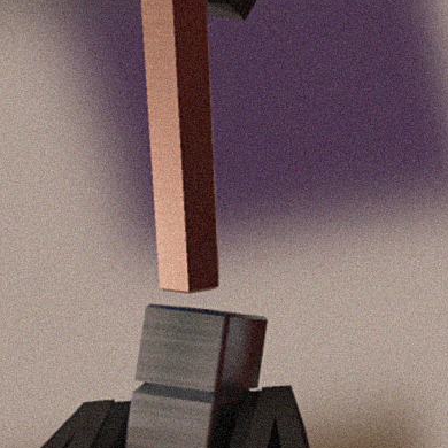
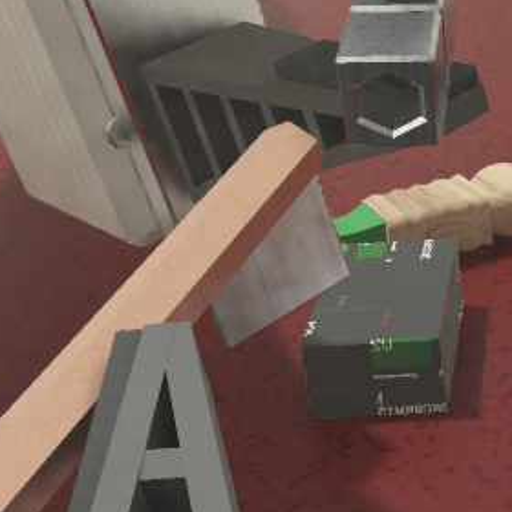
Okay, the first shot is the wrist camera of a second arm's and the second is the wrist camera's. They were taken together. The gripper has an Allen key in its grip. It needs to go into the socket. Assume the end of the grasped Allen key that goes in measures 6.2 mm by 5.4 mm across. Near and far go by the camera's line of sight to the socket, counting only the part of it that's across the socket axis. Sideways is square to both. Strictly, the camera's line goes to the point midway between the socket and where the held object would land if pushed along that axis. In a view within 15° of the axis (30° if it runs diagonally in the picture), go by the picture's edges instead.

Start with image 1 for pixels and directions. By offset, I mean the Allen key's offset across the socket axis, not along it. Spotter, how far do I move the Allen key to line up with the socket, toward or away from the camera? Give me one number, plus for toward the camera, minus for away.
-9.0 mm
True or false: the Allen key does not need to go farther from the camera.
False
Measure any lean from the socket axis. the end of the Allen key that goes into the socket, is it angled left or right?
right
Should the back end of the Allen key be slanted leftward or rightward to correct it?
It should be slanted rightward.
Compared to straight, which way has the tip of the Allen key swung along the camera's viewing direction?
Away from the camera
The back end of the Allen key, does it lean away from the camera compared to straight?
No
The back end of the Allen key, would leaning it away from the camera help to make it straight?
Yes
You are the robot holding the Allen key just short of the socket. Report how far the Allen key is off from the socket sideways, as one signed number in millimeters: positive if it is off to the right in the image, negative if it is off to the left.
-2.2 mm
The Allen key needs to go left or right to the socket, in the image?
Right
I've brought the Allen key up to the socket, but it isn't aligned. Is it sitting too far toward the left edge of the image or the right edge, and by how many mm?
The left edge, 2.2 mm
